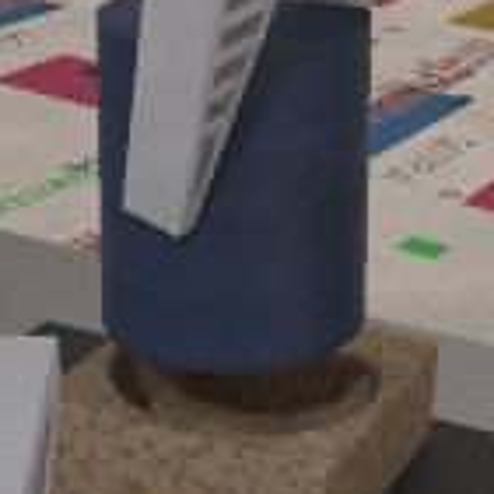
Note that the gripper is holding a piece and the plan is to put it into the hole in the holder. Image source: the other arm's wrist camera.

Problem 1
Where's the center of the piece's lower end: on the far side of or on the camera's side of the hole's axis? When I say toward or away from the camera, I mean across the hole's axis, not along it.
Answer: far side
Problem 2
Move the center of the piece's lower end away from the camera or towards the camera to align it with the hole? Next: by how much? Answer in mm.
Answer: 3.6 mm towards
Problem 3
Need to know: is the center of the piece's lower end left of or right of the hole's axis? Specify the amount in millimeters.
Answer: 2.4 mm left
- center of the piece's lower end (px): [234, 314]
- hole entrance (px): [247, 367]
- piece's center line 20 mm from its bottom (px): [234, 193]
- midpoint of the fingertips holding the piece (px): [215, 178]
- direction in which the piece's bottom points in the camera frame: [-0.02, 0.97, 0.26]
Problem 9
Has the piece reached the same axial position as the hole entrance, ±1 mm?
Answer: no
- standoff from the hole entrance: 7.2 mm
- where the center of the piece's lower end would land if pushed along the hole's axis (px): [232, 356]
